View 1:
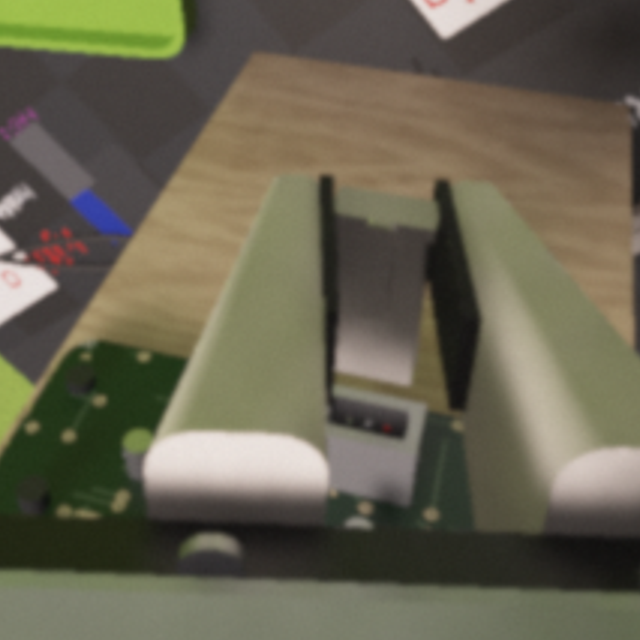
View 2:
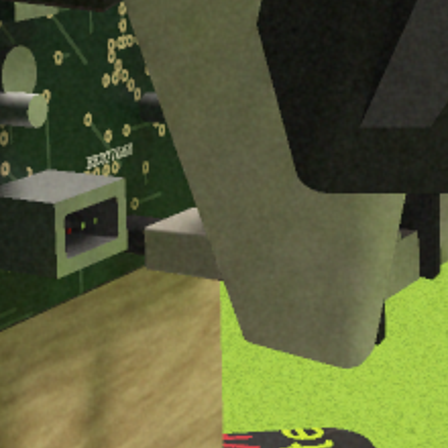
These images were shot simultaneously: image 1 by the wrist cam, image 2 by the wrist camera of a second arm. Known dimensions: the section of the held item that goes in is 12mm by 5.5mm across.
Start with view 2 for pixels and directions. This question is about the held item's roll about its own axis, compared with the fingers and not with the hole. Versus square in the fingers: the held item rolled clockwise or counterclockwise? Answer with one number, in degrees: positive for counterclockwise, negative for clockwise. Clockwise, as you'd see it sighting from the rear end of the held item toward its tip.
-14

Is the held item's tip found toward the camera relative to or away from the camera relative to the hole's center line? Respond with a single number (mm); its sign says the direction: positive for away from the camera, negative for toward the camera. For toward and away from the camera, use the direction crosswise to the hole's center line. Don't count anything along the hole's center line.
-0.1

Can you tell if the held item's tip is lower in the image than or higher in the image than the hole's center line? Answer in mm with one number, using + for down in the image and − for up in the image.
0.0
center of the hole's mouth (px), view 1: (368, 417)
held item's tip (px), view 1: (373, 365)
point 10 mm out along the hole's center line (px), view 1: (372, 372)
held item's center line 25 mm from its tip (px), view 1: (384, 233)
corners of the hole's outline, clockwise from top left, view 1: (333, 394), (411, 411), (405, 441), (324, 423)
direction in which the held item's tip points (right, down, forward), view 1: [-0.01, 0.80, 0.60]
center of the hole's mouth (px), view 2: (92, 227)
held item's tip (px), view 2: (168, 237)
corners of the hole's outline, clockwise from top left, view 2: (64, 215), (117, 195), (118, 238), (65, 260)
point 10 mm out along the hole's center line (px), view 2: (157, 236)
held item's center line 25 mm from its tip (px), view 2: (358, 263)
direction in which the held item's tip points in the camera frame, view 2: [-0.74, -0.08, 0.67]
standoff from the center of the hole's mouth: 11.6 mm
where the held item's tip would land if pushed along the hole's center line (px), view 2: (91, 227)
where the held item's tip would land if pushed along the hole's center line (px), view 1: (369, 417)
